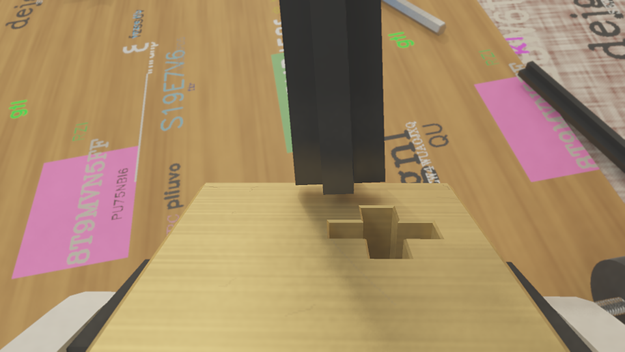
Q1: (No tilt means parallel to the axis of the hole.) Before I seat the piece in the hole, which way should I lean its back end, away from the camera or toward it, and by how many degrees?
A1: Toward the camera, by 3.4 degrees.

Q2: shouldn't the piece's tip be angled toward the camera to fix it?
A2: no

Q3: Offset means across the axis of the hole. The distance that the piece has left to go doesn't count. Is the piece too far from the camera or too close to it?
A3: Too far from the camera, by 10.3 mm.

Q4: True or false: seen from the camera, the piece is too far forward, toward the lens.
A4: False

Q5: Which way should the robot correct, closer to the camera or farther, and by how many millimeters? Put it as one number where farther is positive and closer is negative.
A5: -10.3 mm

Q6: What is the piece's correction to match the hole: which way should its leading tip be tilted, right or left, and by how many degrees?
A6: Left, 4.0 degrees

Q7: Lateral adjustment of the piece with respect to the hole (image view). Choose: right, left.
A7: Right

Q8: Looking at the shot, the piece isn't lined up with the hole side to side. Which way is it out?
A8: Left

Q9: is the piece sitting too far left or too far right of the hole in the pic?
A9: too far left
